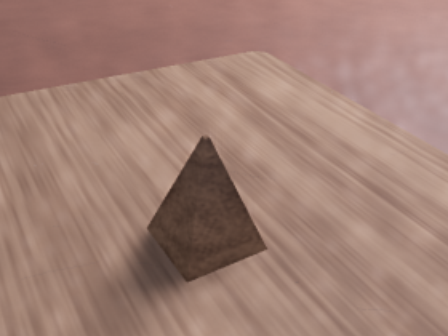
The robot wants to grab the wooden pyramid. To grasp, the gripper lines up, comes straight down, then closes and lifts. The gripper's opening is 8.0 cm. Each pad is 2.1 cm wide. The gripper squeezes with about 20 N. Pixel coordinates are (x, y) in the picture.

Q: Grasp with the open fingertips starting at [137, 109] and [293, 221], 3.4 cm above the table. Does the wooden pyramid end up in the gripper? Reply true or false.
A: true
